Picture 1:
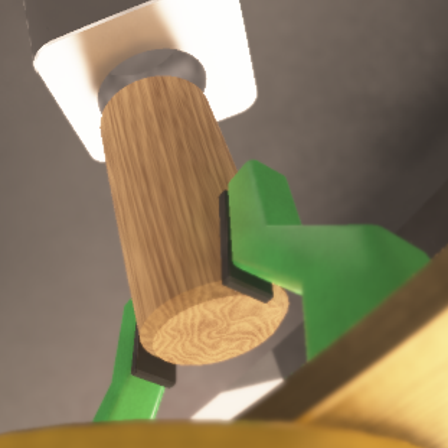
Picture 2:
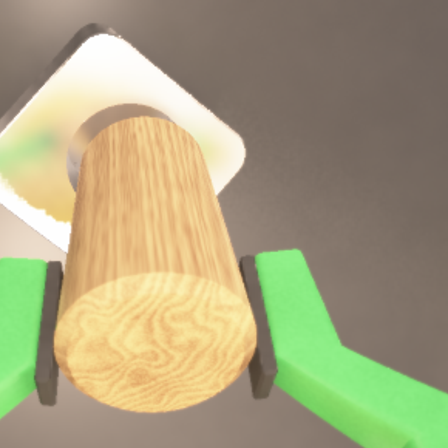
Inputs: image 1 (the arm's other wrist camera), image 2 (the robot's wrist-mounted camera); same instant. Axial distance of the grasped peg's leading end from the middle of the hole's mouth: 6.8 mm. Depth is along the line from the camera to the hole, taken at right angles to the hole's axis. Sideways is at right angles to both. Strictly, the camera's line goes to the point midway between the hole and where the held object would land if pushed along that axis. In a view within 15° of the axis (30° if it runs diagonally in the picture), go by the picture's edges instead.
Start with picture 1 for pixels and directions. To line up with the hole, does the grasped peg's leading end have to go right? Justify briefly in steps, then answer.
Tip at (154, 117), hole at (153, 92)
Gap along the axis ≈ 6.8 mm
Pushed straight in, it lands at (147, 98)
Its miss has a component of 7.2 px left
Scale that way ≈ 3.86 px/mm
Offset = 7.2 / 3.86 = 1.9 mm
Final answer: Yes
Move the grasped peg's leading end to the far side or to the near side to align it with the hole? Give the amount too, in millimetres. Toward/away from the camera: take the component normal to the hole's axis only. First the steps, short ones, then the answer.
Picture 1: tip at (154, 117), hole at (153, 92)
Picture 2: tip at (142, 170), hole at (128, 162)
Let g be the gap along the axis, d the offset away from picture 1's camera, and s the offset to the right in picture 1
s ≈ -1.9 mm
In picture 1 it looks 6.2 mm out along the axis: 0.74 g + 0.67 d + 0.01 s = 6.2
In picture 2 it looks 2.4 mm across the axis (right is positive): 0.89 d - 0.46 s = 2.4
Solving: g = 6.9 mm, d = 1.7 mm
Final answer: Near side, 1.7 mm
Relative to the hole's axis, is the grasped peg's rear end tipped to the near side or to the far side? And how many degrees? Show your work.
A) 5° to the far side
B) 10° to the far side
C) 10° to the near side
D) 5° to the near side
If it were straight, the grasped peg would be seen about 50° from end-on
It's seen about 40° from end-on
Its rear end leans 50 - 40 = 10° to the near side, so its tip points to the far side
Final answer: C
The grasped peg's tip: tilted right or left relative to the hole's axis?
Right
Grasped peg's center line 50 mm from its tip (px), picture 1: (202, 278)
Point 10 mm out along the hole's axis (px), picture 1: (163, 120)
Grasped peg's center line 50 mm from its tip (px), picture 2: (152, 305)
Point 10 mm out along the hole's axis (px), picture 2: (133, 175)
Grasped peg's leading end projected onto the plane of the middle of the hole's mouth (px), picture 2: (139, 162)
